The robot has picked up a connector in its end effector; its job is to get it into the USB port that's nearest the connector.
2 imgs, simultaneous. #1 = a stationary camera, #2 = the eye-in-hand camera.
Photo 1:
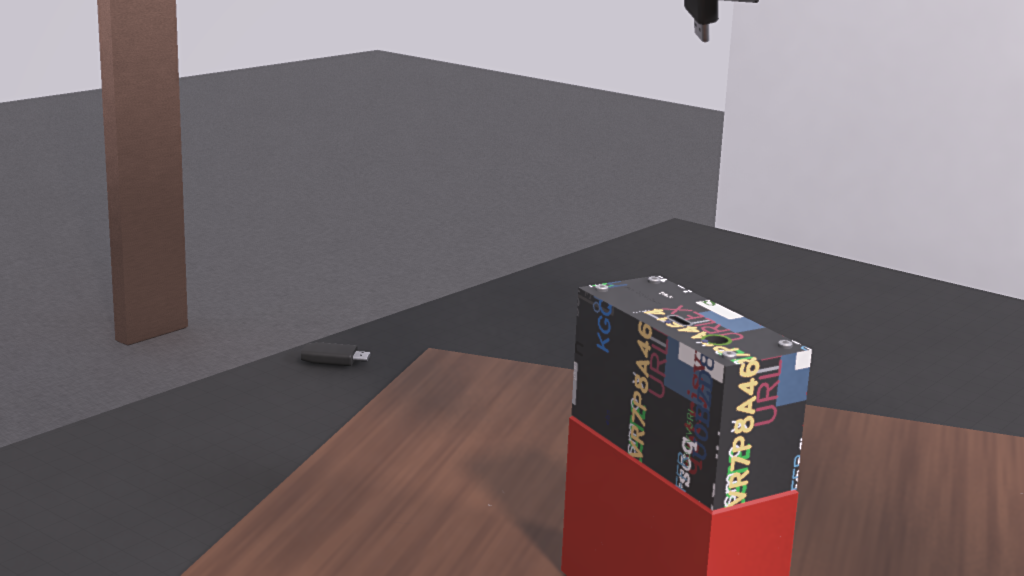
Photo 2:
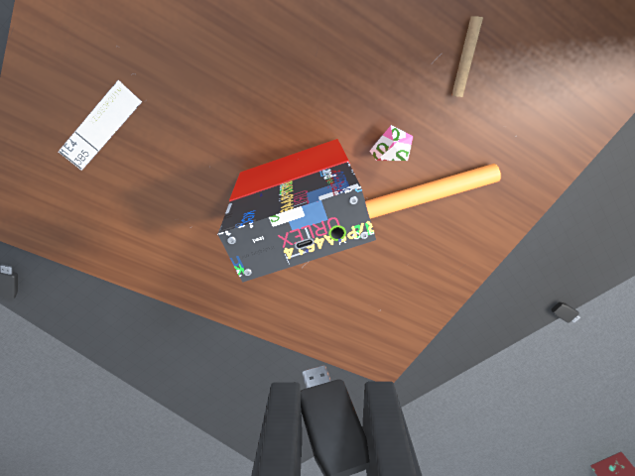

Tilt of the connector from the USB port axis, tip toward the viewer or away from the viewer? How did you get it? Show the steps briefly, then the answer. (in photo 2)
If it were straight, the connector would be seen about 47° from end-on
It's seen about 60° from end-on
Its tail end leans 60 - 47 = 13° away from the viewer, so its tip points toward the viewer
Answer: Toward

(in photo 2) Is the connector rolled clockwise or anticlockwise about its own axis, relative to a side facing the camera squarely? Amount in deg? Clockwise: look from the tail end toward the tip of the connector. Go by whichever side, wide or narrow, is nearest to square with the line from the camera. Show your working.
Across its tip, its midline runs from (301, 372) to (325, 366)
Square to the camera, that would run from (301, 374) to (325, 365)
So it's rolled about 12° clockwise
Answer: Clockwise, 12°

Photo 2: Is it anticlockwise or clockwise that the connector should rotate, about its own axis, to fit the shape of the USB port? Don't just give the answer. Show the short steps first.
Across its tip, its midline runs from (301, 372) to (325, 366)
Matched to the USB port, that would run from (302, 374) to (325, 364)
So it's rolled about 18° clockwise
Answer: Anticlockwise

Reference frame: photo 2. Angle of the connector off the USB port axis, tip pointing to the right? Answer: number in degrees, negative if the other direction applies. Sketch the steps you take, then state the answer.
Tip at (313, 369)
30 mm back along its center line: (347, 466)
If it were straight, that would be at (320, 460)
The difference has a component of 26.5 px to the right
At about 3.84 px/mm, that's 26.5 / 3.84 = 6.9 mm
Its tail end leans asin(6.9 / 30) = 13° that way, so its tip points to the left
Answer: -13
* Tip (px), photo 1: (702, 36)
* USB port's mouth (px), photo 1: (679, 320)
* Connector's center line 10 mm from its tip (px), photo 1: (701, 4)
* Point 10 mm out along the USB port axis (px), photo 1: (681, 289)
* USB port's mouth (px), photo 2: (304, 243)
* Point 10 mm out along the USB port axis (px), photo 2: (305, 253)
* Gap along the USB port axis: 87.0 mm
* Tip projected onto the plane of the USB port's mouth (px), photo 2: (304, 243)
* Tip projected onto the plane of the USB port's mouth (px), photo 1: (679, 320)
